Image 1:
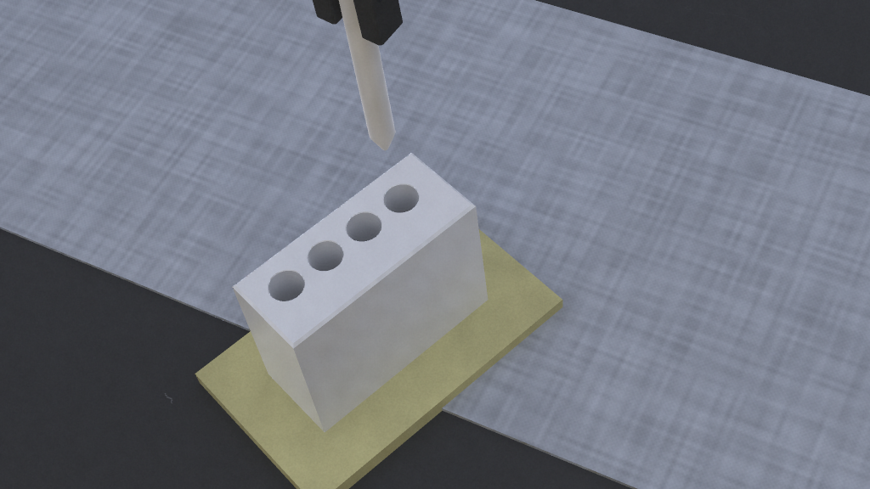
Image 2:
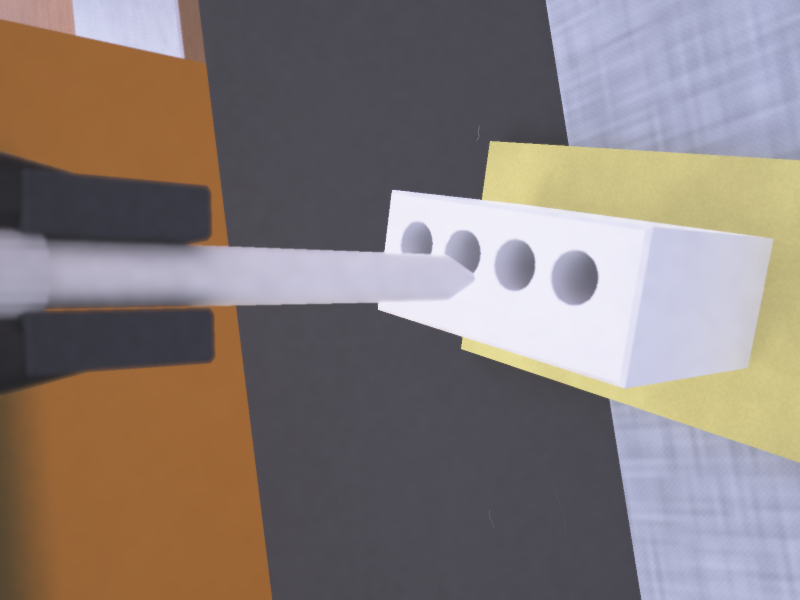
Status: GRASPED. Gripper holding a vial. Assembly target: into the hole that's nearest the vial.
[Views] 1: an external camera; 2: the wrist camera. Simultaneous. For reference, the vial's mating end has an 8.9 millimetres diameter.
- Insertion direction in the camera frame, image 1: [0.10, 0.57, 0.81]
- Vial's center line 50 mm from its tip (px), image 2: (255, 276)
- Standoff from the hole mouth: 31.4 mm
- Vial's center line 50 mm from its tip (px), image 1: (363, 45)
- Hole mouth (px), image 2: (573, 277)
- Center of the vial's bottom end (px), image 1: (385, 147)
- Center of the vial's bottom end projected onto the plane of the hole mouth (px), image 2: (563, 279)
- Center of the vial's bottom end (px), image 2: (470, 278)
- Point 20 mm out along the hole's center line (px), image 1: (394, 163)
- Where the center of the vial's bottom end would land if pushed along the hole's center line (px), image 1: (396, 203)
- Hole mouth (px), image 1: (401, 198)
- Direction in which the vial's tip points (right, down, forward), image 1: [0.10, 0.57, 0.81]
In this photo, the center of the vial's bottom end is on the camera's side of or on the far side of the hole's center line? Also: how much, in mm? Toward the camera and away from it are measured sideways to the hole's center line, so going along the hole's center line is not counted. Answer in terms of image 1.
Camera's side, 2.0 mm
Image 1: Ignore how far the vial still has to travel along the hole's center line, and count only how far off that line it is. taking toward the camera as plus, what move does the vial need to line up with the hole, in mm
-2.0 mm
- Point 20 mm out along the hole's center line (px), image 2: (517, 277)
